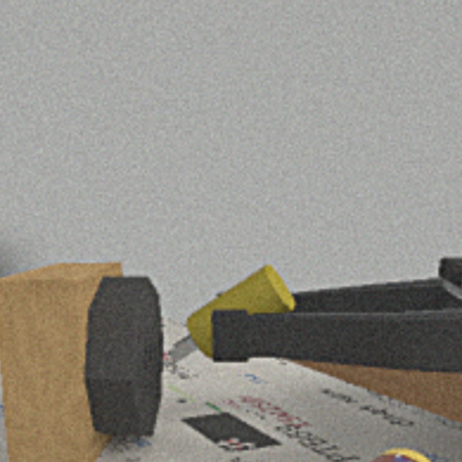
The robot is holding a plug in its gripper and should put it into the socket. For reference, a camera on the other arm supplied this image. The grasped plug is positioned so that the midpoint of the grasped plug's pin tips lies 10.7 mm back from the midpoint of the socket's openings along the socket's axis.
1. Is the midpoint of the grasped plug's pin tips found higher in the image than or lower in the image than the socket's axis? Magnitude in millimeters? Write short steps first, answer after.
Tip at [173, 354], socket at [148, 356]
Gap along the axis ≈ 10.7 mm
Pushed straight in, it lands at [151, 353]
Its miss has a component of 3.2 px toward the top of the picture
Scale that way ≈ 2.17 px/mm
Offset = 3.2 / 2.17 = 1.5 mm
Answer: higher, 1.5 mm

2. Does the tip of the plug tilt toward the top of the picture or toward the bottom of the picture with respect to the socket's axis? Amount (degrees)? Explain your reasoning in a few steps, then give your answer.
Tip at [173, 354]
50 mm back along its center line: [266, 295]
If it were straight, that would be at [284, 355]
The difference has a component of 58.9 px toward the top of the picture
At about 2.28 px/mm, that's 58.9 / 2.28 = 25.8 mm
Its tail end leans asin(25.8 / 50) = 31° that way, so its tip points toward the bottom of the picture
Answer: down, 31°

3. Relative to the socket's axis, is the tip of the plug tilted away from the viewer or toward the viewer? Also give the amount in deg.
away, 14°
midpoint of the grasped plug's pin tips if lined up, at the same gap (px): [171, 357]
